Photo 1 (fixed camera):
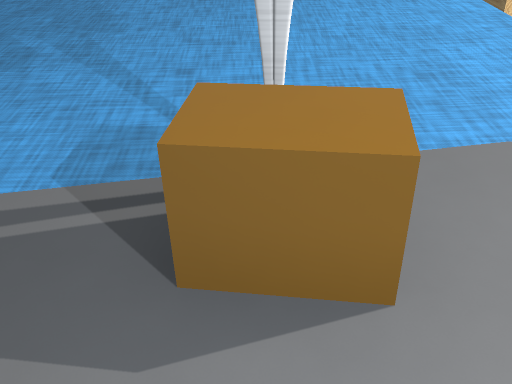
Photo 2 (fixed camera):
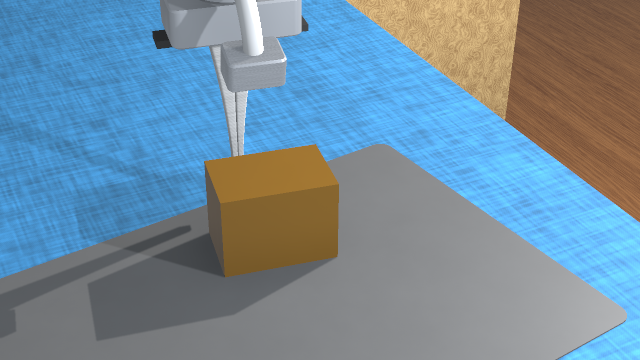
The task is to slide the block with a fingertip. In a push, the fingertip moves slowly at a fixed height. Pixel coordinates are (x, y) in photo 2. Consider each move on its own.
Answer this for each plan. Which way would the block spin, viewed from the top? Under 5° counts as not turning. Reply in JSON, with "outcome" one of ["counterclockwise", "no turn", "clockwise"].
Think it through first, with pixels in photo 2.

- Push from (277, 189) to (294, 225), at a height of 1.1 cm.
Center of mass: (271, 209)
Looking along the push, its line passes 1.9 cm left of the center of mass.
Pushing on the left turns it clockwise.
Answer: {"outcome": "clockwise"}

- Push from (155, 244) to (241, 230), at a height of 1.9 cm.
Center of mass: (271, 209)
The line of the push goes through the center of mass.
That leaves almost no lever to turn it.
Answer: {"outcome": "no turn"}

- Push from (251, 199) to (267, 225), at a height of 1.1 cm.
Center of mass: (271, 209)
The line of the push goes through the center of mass.
That leaves almost no lever to turn it.
Answer: {"outcome": "no turn"}
